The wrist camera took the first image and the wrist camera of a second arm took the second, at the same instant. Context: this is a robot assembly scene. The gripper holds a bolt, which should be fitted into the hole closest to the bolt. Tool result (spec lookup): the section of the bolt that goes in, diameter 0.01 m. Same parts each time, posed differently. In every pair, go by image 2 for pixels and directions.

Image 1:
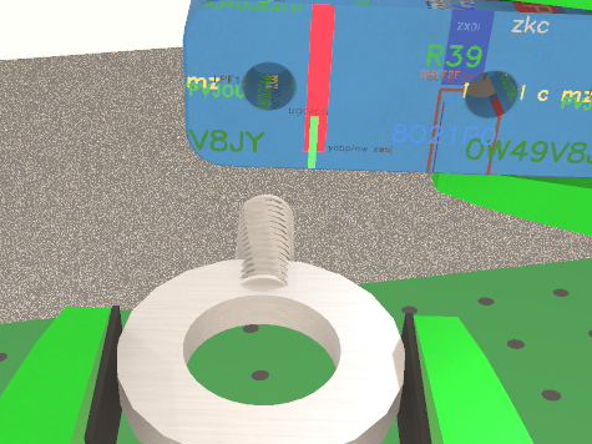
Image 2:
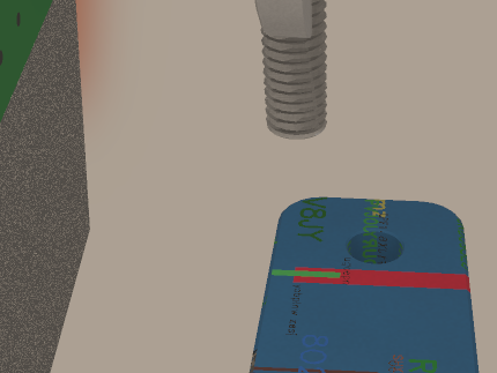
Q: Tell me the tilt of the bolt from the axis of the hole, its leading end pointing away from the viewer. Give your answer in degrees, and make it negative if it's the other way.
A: 0.0
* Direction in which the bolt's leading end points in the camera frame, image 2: [-0.04, 0.73, 0.68]

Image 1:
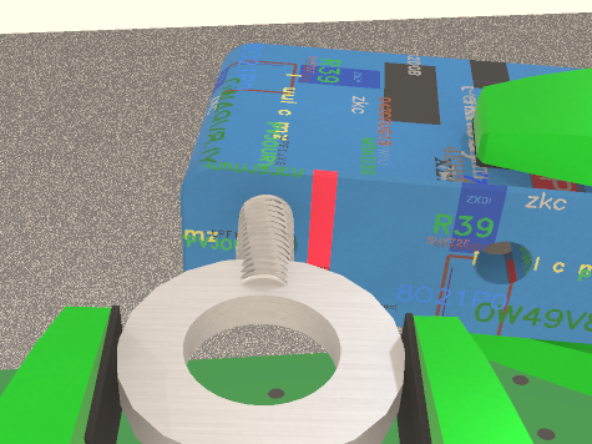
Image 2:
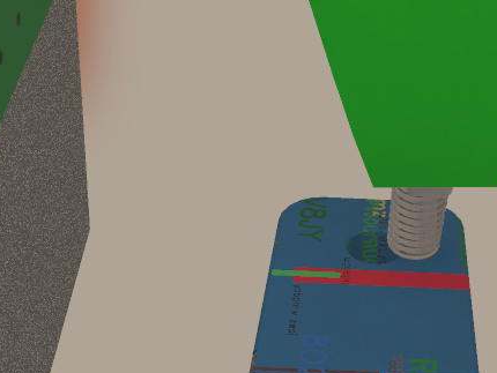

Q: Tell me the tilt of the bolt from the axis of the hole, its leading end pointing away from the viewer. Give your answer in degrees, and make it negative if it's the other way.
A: 5.3
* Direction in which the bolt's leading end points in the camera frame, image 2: [-0.07, 0.66, 0.74]

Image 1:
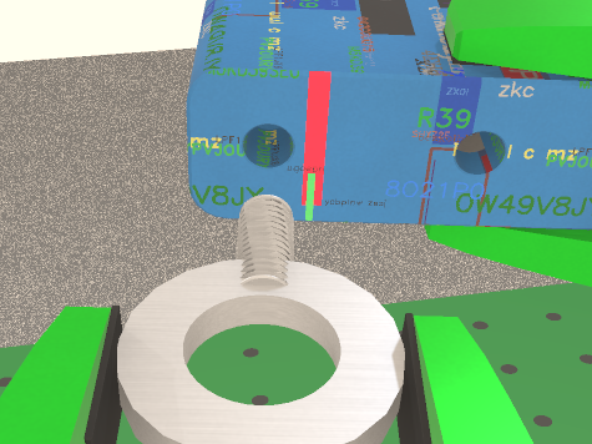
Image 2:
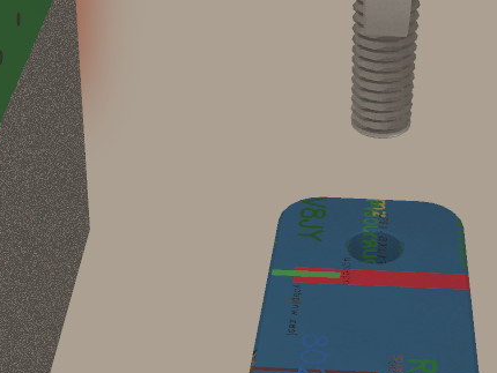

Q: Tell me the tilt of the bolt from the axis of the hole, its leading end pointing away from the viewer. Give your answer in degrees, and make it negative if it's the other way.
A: 0.0
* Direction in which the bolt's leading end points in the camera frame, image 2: [-0.04, 0.73, 0.68]

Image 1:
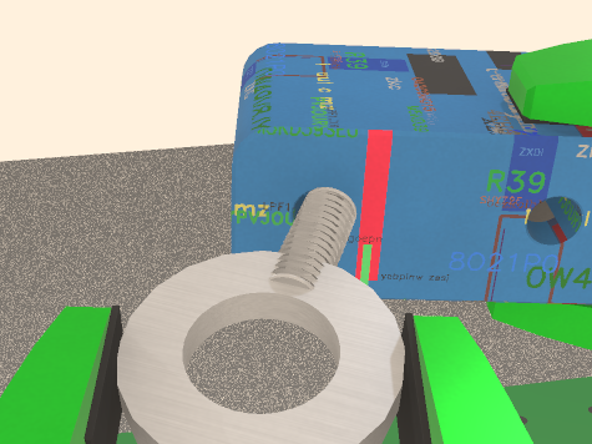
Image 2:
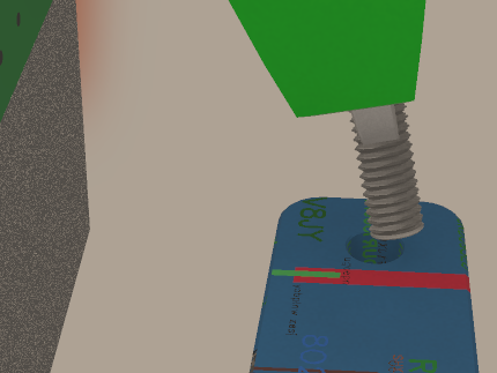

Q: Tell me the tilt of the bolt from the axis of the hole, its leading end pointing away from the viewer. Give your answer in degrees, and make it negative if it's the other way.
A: -18.1
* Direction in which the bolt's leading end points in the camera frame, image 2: [0.17, 0.90, 0.41]

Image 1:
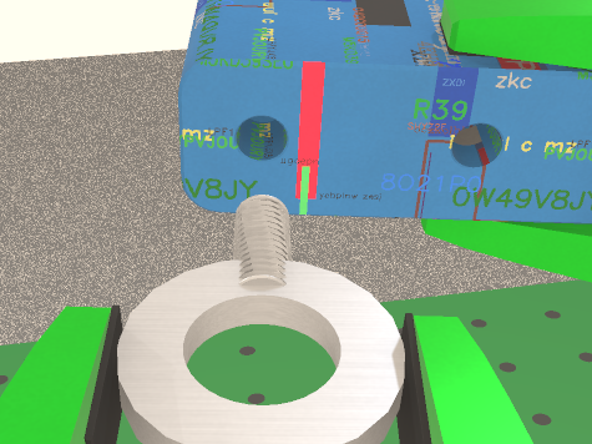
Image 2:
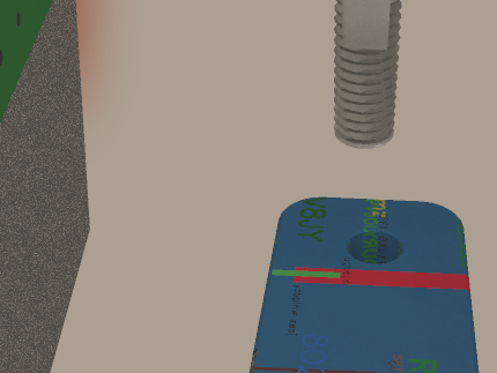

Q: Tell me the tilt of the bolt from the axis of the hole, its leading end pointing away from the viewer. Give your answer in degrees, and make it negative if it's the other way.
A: 1.1
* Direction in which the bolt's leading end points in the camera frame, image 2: [-0.04, 0.72, 0.69]
